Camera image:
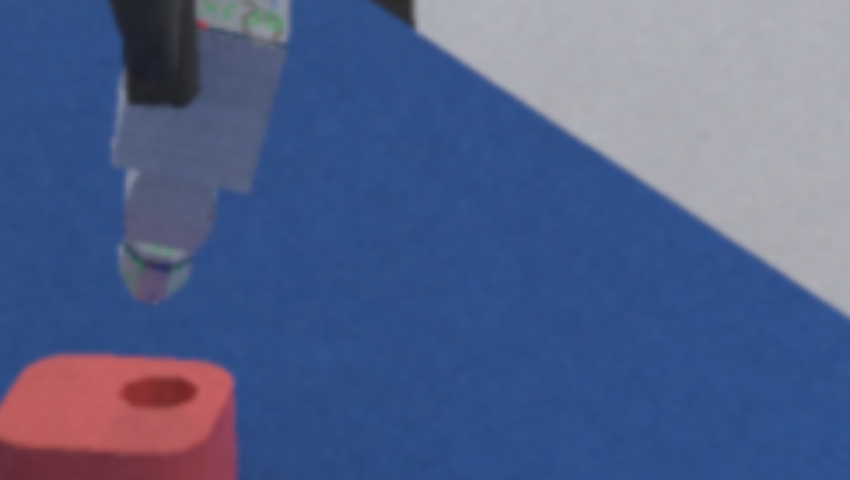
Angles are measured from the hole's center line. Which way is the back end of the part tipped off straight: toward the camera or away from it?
The back end is tipped toward the camera.
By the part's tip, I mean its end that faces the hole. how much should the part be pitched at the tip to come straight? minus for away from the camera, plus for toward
+21.8°
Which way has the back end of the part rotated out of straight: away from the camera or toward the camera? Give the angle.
Toward the camera, 21.8°
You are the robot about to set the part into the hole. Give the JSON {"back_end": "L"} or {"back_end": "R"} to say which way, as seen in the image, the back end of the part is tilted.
{"back_end": "R"}
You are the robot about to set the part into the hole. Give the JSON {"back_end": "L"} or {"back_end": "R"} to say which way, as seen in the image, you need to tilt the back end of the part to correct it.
{"back_end": "L"}
